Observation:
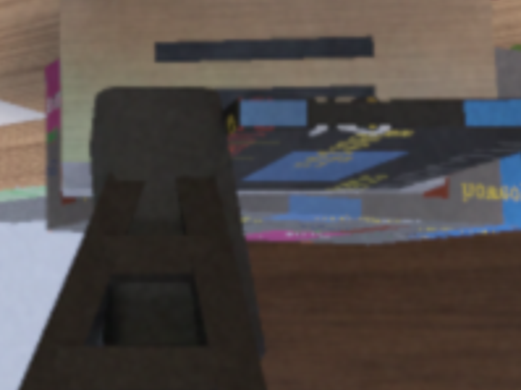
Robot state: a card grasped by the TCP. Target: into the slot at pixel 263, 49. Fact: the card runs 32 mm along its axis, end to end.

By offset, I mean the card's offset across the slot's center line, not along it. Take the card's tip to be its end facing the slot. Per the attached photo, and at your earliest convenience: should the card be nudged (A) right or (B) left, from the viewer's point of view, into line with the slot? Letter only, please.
A

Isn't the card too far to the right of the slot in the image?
No

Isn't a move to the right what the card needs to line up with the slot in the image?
Yes

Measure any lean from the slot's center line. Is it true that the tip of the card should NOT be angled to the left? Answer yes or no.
yes

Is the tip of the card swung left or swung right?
It's swung left.

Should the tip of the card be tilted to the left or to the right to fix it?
The tip should be tilted to the right.

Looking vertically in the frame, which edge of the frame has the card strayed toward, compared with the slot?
The bottom edge

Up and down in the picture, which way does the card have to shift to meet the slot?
Up
